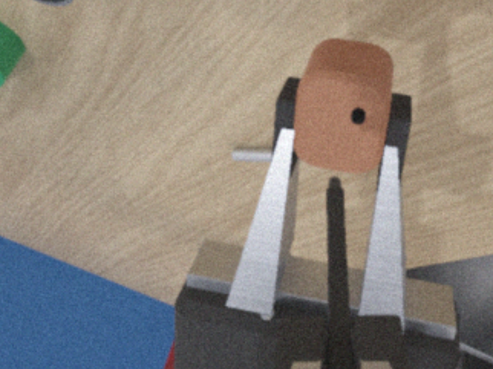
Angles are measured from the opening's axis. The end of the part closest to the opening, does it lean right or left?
It leans left.
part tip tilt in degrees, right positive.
-7
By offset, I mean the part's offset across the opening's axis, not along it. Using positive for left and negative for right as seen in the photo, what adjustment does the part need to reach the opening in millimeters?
-3 mm
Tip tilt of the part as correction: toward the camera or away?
As correction, the tip should be tilted 11° toward the camera.
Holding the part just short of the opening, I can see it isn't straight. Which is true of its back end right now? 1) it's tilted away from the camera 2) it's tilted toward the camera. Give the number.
2
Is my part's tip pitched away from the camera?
Yes.
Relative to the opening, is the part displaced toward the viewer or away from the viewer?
Away from the viewer
